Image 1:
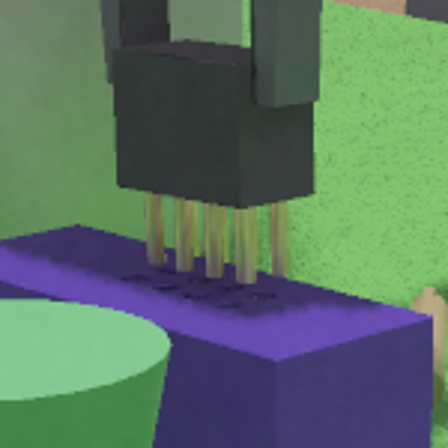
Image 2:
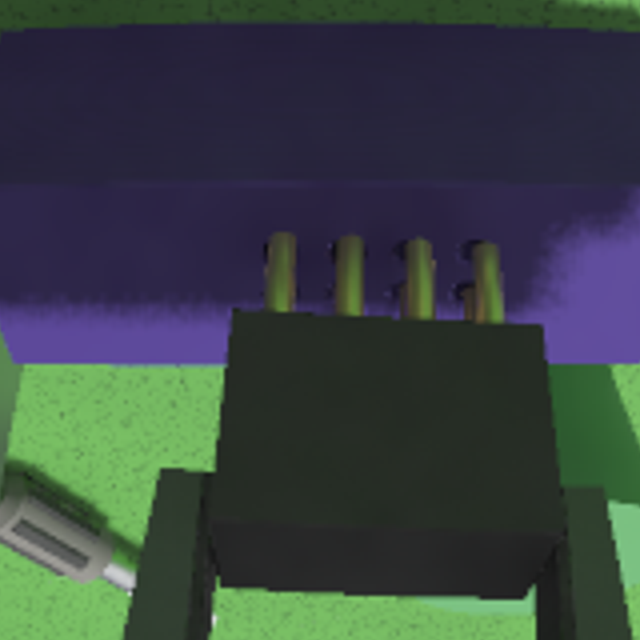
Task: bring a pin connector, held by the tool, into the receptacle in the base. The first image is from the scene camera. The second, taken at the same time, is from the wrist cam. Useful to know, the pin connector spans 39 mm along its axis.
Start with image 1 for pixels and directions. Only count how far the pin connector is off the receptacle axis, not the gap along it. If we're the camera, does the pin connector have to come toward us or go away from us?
toward us
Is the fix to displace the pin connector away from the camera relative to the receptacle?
No
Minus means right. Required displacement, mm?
3.4 mm
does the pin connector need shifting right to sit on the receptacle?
no
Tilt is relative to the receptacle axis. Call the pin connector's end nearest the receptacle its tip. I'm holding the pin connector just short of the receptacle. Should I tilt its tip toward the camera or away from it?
Away from the camera.
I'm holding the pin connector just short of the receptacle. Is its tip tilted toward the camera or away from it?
Toward the camera.
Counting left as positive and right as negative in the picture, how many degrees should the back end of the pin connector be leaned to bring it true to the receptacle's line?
-1.6°
